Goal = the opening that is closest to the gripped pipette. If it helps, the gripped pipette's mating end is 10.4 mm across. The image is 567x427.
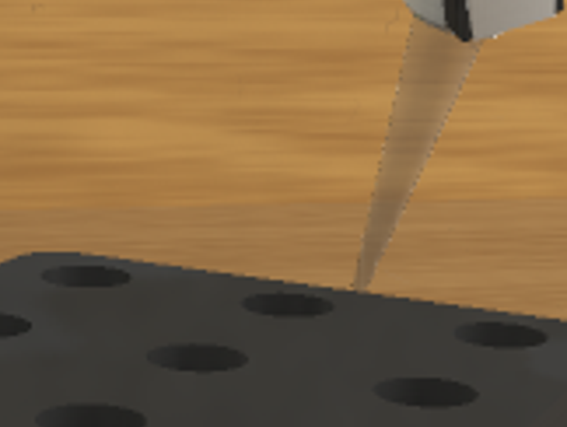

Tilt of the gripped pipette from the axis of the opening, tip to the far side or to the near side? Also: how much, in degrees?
10 degrees to the far side
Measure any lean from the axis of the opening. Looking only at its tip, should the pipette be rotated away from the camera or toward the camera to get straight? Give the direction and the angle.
Toward the camera, 10°
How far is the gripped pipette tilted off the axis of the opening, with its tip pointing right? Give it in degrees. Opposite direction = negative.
-15
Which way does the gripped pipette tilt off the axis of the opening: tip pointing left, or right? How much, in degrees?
15 degrees left
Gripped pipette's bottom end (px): (358, 288)
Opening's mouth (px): (287, 304)
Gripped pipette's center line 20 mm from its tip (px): (401, 164)
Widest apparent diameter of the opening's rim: 95 px
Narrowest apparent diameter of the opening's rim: 24 px
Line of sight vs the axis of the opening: 75 degrees
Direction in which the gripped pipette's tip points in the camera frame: [-0.30, 0.83, 0.47]
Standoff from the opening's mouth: 1.9 mm
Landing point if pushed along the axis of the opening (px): (358, 301)
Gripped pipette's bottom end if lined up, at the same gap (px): (287, 292)
